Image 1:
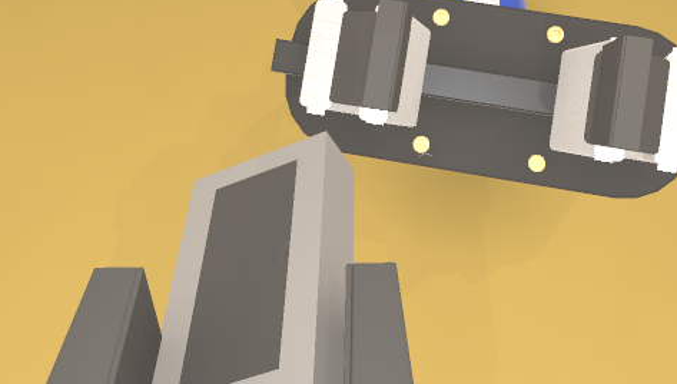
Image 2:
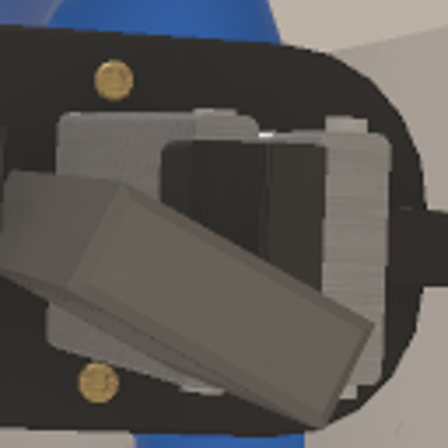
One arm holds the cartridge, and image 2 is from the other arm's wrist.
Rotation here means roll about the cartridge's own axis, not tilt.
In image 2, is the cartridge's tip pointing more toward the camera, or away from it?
Toward
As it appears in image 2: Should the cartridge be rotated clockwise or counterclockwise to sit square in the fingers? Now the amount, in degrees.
Counterclockwise, 25 deg
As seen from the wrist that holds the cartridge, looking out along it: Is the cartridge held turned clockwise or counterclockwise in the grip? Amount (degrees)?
Counterclockwise, 25 deg
